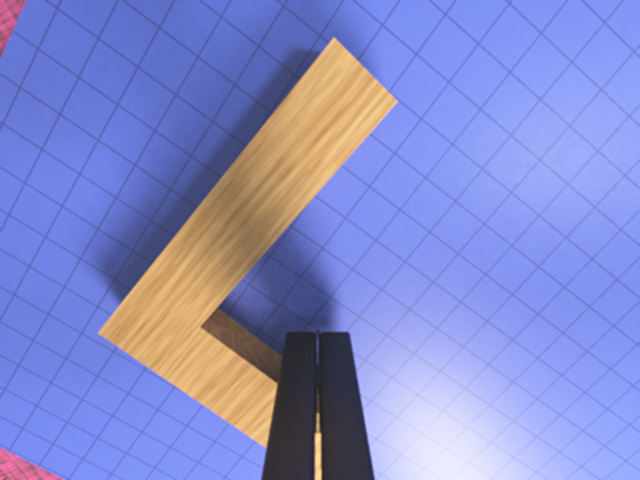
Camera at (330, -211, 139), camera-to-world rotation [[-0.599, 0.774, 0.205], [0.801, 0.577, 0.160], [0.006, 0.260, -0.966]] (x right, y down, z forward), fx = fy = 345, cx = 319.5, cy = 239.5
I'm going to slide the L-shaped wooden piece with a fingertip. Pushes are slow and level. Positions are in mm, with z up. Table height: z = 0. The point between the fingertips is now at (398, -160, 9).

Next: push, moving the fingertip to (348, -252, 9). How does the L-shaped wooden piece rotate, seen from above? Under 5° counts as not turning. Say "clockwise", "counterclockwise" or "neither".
counterclockwise
